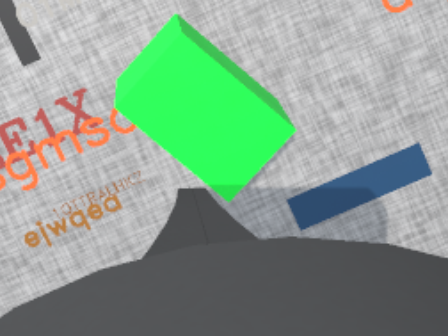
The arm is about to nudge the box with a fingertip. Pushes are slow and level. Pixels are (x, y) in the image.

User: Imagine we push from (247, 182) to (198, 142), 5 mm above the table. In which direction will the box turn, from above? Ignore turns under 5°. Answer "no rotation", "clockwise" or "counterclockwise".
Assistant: clockwise
